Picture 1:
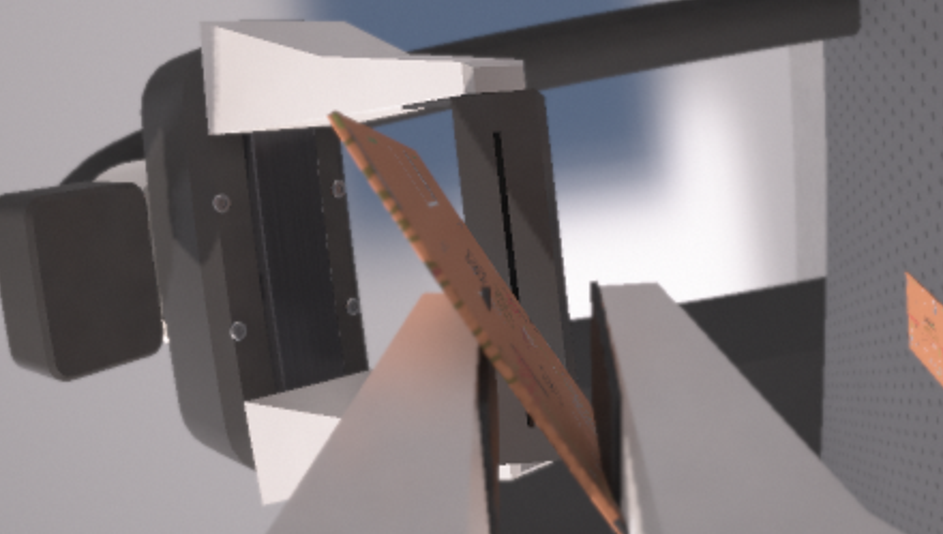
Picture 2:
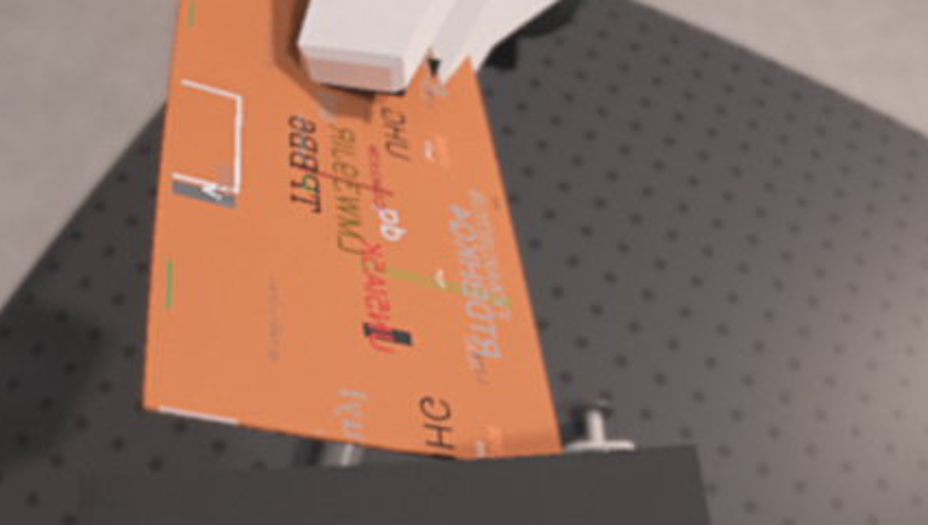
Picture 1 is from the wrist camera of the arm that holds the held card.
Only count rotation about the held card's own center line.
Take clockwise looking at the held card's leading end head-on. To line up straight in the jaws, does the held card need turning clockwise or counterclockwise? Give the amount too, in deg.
31° counterclockwise
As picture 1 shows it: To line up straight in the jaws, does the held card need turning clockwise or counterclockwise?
Clockwise
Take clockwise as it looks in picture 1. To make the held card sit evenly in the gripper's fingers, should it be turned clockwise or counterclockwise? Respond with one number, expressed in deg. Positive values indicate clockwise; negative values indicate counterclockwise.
31
